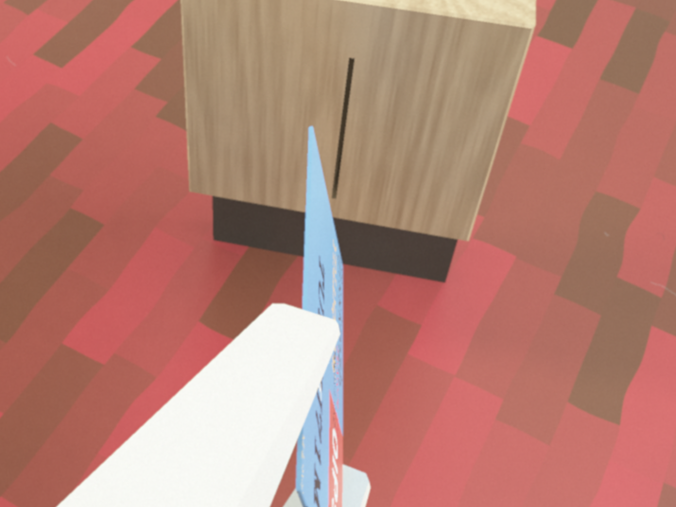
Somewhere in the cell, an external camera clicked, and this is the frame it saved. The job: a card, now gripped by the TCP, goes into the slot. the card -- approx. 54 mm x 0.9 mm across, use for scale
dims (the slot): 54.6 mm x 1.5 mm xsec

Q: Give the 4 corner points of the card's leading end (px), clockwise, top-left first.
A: (309, 130), (313, 129), (342, 263), (338, 263)
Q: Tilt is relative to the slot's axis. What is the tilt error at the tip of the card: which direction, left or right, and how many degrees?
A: Left, 8°
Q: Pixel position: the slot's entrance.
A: (342, 133)
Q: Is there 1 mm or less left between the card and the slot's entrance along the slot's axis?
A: No
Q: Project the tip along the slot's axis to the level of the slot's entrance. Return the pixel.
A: (344, 120)
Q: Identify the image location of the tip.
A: (327, 202)
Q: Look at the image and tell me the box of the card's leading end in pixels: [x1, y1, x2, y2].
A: [309, 129, 342, 263]
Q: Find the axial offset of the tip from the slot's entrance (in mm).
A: 29.5 mm
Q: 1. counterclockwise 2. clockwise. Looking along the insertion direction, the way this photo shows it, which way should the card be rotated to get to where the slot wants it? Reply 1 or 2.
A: 2
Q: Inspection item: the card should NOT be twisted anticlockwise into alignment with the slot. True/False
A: True
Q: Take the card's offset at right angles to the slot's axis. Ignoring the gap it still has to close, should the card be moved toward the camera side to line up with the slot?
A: No
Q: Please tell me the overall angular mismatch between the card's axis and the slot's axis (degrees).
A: 8°
